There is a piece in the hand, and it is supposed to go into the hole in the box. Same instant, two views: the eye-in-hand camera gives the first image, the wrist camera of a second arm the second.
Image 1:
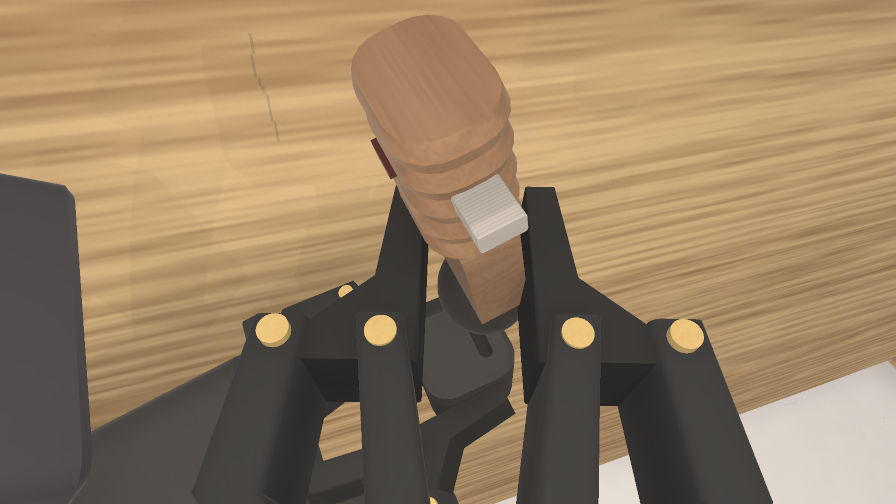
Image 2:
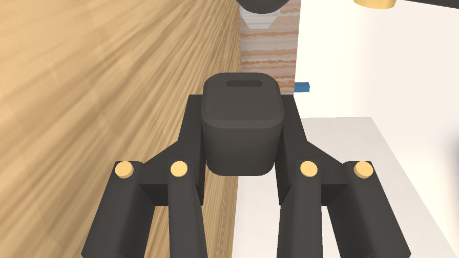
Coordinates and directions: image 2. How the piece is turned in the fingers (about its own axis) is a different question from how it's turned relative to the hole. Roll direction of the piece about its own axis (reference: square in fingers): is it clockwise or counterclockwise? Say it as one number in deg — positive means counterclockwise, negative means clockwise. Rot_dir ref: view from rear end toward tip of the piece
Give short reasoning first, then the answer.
Across its tip, its midline runs from (248, 27) to (268, 26)
Square in the fingers, that would run from (249, 24) to (268, 29)
So it's rolled about 26° counterclockwise
=> 26
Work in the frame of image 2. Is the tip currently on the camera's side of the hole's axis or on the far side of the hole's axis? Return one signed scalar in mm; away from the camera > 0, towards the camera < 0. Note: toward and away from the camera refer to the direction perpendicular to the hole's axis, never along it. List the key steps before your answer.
Image 2: tip at (258, 26), hole at (244, 83)
Image 1: tip at (491, 317), hole at (479, 338)
Let g be the gap along the axis, d the offset away from image 2's camera, and s the offset to the right in image 2
s ≈ 3.3 mm
In image 2 it looks 15.8 mm out along the axis: 0.79 g + 0.62 d - 0.01 s = 15.8
In image 1 it looks 3.3 mm across the axis (right is positive): 0.95 d + 0.3 s = 3.3
Solving: g = 18.1 mm, d = 2.4 mm
=> 2.4
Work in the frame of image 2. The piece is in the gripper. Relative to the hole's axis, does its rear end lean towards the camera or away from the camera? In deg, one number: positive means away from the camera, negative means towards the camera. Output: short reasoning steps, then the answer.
If it were straight, the piece would be seen about 63° from end-on
It's seen about 57° from end-on
Its rear end leans 63 - 57 = 6° towards the camera, so its tip points away from the camera
=> -6
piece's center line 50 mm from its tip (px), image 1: (458, 198)
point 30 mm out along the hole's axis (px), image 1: (476, 286)
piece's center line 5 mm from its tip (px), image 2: (260, 10)
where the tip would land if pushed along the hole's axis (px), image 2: (254, 79)
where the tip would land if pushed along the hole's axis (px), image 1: (491, 345)
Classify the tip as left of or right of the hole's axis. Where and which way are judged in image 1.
right
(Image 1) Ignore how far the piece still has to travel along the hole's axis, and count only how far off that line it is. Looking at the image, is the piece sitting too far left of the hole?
No
